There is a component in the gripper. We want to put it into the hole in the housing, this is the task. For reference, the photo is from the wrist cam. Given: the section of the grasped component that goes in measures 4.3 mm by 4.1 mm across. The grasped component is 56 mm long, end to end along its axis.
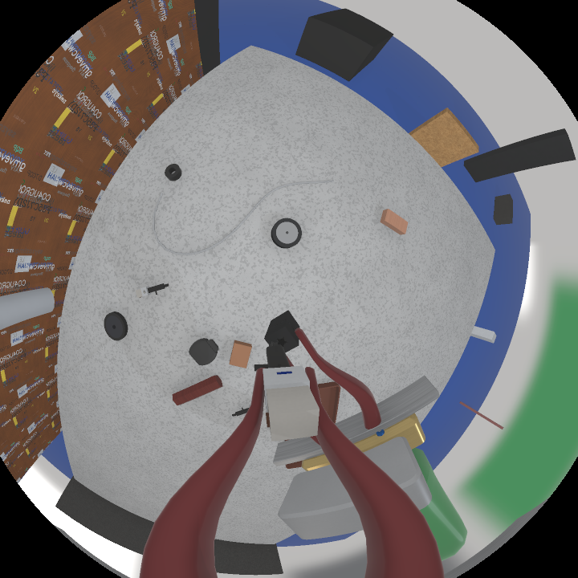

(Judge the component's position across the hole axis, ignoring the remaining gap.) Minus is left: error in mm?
-3.4 mm
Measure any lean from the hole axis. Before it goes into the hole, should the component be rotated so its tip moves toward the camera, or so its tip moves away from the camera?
It should be rotated so its tip moves toward the camera.
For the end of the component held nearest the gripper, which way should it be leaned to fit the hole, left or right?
left
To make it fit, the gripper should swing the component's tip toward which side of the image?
Right
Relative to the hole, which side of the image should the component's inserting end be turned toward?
Right
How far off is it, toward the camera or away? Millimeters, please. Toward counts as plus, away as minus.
-2.0 mm
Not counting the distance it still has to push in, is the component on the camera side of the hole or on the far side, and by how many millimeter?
On the far side, 2.0 mm.
